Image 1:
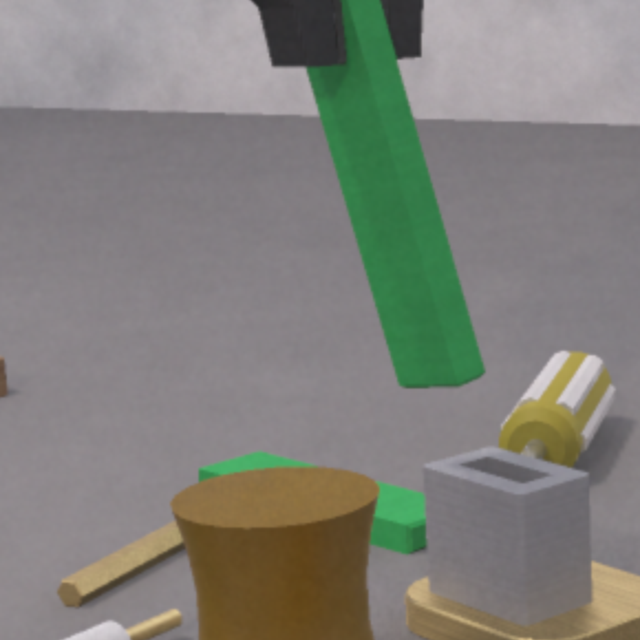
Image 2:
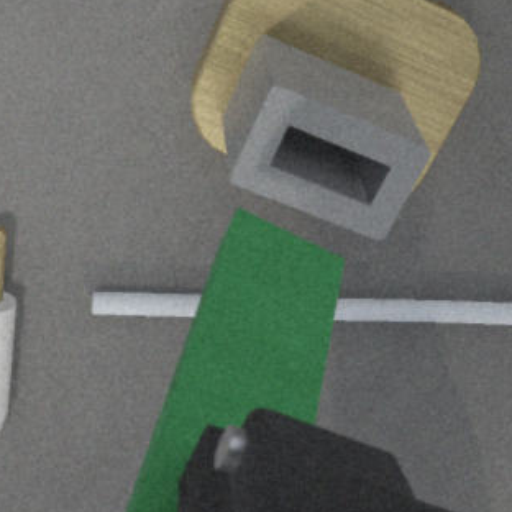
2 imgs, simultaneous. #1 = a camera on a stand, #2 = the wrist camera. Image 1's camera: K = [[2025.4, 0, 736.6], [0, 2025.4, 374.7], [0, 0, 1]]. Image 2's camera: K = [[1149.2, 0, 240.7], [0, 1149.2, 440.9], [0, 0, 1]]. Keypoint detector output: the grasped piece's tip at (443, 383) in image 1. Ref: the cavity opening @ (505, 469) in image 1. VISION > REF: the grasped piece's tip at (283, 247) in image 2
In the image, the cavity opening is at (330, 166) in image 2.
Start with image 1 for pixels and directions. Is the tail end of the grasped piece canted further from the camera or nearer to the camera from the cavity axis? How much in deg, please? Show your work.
If it were straight, the grasped piece would be seen about 76° from end-on
It's seen about 80° from end-on
Its tail end leans 80 - 76 = 4° further from the camera, so its tip points nearer to the camera
Answer: Further, 4°

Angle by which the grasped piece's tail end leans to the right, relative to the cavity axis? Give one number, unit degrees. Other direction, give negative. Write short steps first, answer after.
Tip at (443, 383)
50 mm back along its center line: (376, 152)
If it were straight, that would be at (431, 145)
The difference has a component of 56.1 px to the left
At about 4.95 px/mm, that's 56.1 / 4.95 = 11.3 mm
Its tail end leans asin(11.3 / 50) = 13° that way, so its tip points to the right
Answer: -13

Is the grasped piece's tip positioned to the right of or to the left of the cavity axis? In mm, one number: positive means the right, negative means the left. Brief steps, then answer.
Tip at (443, 383), cavity at (505, 469)
Gap along the axis ≈ 19.8 mm
Pushed straight in, it lands at (447, 473)
Its miss has a component of 57.7 px to the left
Scale that way ≈ 4.74 px/mm
Offset = 57.7 / 4.74 = 12.2 mm
Answer: -12.2
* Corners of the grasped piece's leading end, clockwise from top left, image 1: (406, 388), (427, 380), (480, 377), (459, 386)
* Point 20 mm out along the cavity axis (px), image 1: (501, 378)
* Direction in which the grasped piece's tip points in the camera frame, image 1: [0.24, 0.95, 0.21]
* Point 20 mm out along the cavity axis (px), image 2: (345, 214)
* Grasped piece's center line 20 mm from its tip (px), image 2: (266, 309)
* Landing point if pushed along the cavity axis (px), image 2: (272, 198)
